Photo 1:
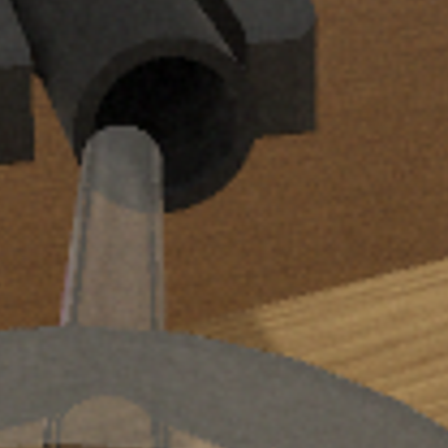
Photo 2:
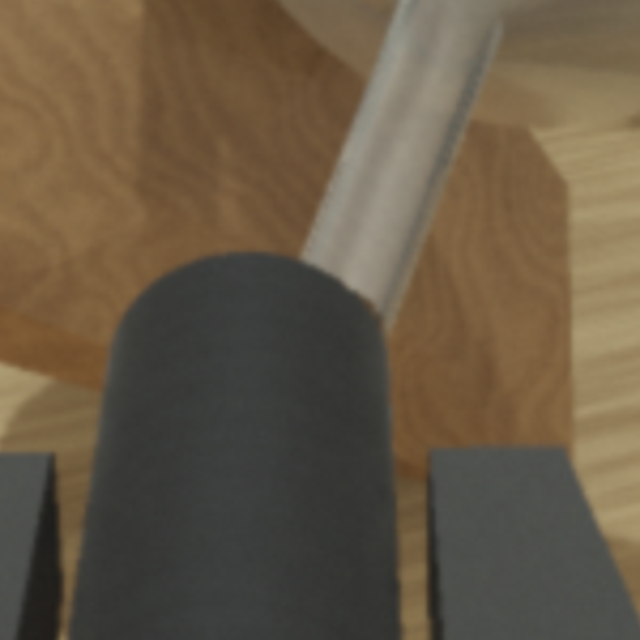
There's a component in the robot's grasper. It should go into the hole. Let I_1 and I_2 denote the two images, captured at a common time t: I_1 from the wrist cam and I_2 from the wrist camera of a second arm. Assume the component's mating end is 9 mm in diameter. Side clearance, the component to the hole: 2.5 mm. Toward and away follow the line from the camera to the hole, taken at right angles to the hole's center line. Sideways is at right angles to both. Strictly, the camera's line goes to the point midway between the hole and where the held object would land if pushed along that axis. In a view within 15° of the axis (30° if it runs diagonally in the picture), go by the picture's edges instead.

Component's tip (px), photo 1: (121,161)
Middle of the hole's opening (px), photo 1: (166,126)
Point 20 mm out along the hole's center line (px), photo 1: (219,221)
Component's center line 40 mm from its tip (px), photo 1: (108,407)
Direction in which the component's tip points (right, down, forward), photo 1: [0.01, -0.34, 0.94]
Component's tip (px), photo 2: (332,329)
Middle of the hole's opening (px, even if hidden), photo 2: (248,370)
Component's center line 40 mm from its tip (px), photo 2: (440,45)
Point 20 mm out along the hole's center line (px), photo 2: (257,192)
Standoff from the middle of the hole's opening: 5.0 mm
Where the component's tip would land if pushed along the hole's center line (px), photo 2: (332,378)
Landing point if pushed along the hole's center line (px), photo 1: (110,139)
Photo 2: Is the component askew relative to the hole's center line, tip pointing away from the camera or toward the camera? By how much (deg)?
Toward, 1°
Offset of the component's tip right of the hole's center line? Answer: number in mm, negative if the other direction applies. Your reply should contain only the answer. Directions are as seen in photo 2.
5.3
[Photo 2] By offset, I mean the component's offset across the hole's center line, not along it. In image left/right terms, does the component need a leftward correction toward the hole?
Yes
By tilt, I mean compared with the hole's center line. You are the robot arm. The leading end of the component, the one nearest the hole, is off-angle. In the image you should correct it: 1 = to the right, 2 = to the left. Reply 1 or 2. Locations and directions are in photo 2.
1
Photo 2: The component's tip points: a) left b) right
a
